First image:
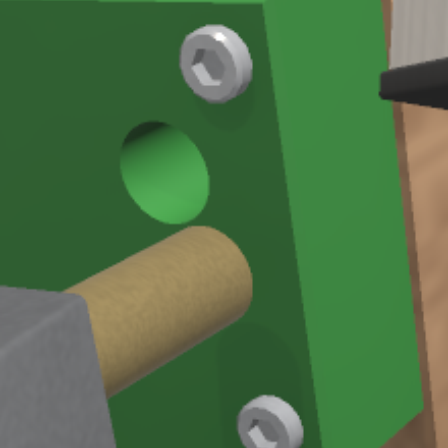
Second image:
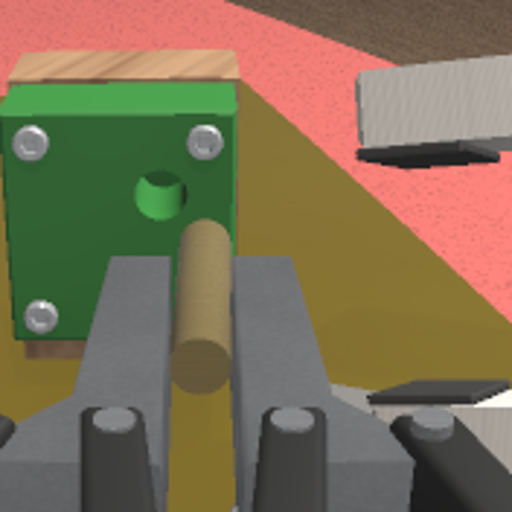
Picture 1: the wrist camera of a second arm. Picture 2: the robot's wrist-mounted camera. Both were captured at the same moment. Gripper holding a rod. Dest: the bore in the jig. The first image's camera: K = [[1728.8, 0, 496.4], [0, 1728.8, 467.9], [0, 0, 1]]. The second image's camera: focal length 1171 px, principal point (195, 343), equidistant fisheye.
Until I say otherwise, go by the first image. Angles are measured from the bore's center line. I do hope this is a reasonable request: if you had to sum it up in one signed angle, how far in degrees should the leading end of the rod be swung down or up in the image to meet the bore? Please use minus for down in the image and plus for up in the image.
+2°
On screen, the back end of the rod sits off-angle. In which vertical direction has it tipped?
Up
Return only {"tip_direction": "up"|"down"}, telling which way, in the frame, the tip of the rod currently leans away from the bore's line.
{"tip_direction": "down"}
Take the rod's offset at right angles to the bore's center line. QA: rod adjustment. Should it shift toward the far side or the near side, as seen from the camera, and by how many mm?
Far side, 4 mm
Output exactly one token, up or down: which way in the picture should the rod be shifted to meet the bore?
up
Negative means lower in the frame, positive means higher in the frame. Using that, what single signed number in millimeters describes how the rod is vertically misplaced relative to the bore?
-9 mm
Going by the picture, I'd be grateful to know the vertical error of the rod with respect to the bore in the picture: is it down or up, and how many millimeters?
Down, 9 mm
